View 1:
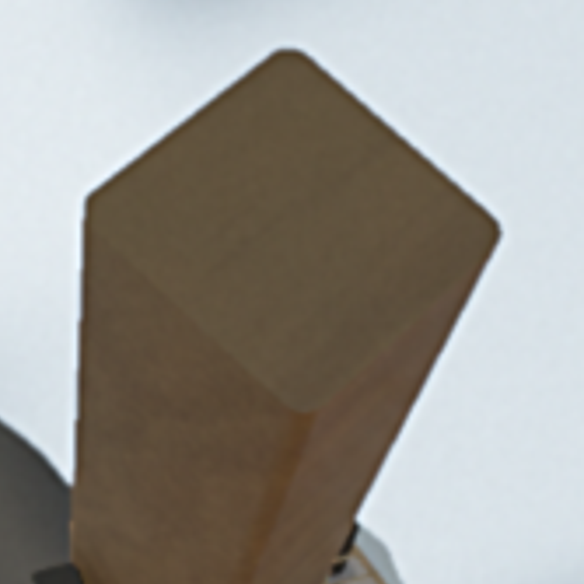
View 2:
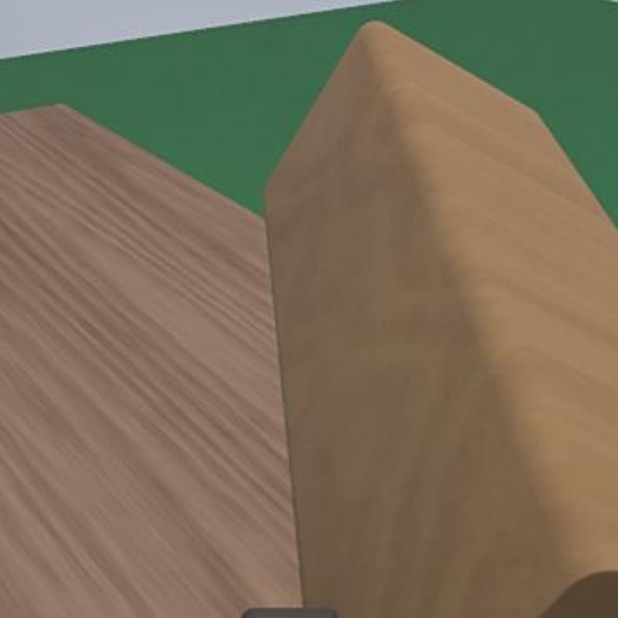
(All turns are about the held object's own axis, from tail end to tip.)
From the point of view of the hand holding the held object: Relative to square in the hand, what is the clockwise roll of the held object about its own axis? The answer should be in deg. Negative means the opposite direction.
28.1

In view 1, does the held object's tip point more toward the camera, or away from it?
Toward

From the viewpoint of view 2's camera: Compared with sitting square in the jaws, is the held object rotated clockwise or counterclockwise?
Clockwise

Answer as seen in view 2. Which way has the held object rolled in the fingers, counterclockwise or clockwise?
Clockwise
